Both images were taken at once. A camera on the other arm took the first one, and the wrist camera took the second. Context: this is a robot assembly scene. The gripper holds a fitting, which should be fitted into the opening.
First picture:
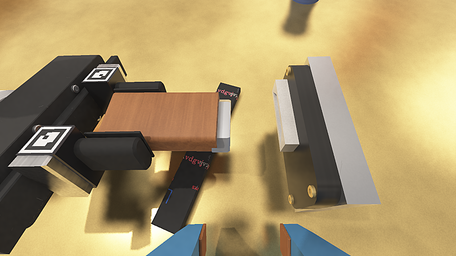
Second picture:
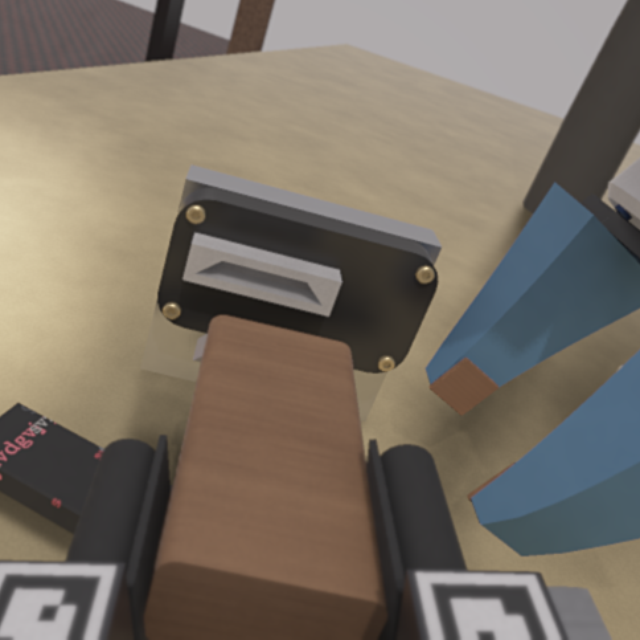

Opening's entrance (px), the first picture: (277, 114)
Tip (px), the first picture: (230, 121)
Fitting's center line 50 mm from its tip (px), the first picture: (148, 121)
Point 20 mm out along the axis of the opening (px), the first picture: (244, 114)
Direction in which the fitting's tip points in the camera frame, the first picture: [1.00, 0.00, -0.04]
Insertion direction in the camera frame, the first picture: [1.00, -0.02, -0.03]
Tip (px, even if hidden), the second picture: (275, 342)
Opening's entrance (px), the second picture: (262, 280)
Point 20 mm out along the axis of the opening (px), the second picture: (260, 318)
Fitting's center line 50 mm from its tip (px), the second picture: (267, 504)
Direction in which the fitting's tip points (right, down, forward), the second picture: [0.04, -0.42, 0.91]
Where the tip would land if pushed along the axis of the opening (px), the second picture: (275, 286)
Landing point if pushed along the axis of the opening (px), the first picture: (278, 120)

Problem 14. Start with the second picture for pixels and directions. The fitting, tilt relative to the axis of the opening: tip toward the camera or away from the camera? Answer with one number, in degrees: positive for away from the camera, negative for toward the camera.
0

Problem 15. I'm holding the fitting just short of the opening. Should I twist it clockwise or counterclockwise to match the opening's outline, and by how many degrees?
Clockwise, 2 degrees.

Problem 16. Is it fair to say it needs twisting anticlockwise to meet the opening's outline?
No

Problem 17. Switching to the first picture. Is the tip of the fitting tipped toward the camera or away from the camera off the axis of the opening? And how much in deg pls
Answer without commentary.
Toward, 1°

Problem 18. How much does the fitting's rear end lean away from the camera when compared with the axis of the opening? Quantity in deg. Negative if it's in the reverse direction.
1

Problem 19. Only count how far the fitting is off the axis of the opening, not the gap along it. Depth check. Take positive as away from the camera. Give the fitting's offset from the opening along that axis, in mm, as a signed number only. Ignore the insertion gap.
-1.6

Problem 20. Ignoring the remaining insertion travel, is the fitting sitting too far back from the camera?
No.
